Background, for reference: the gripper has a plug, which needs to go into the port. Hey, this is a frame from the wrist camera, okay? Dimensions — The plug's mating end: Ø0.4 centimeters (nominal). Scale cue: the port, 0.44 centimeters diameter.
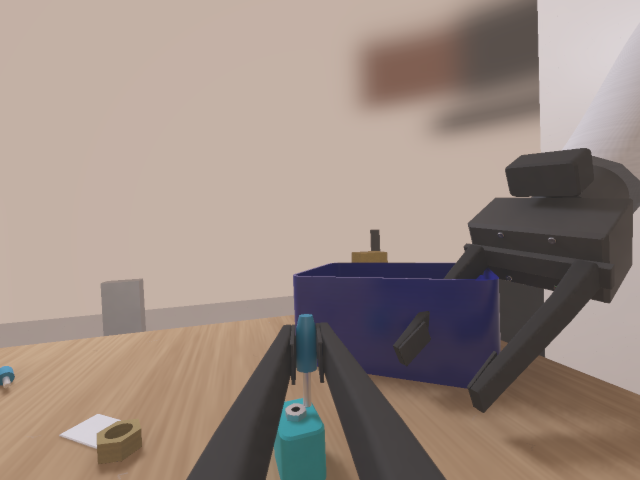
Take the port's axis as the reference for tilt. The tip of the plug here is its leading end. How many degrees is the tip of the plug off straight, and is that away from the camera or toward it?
3.6°, toward the camera
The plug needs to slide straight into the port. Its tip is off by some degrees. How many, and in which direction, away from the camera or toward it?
3.6 degrees, toward the camera.
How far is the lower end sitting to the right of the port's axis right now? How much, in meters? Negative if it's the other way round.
+0.0057
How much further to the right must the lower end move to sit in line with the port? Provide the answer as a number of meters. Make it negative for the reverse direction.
-0.0057
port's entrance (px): (295, 409)
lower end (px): (307, 406)
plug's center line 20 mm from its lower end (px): (306, 364)
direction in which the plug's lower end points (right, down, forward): [0.02, 1.00, -0.04]
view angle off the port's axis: 59.6°
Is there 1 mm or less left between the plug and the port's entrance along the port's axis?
yes
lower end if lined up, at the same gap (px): (295, 408)
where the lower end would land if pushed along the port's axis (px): (307, 406)
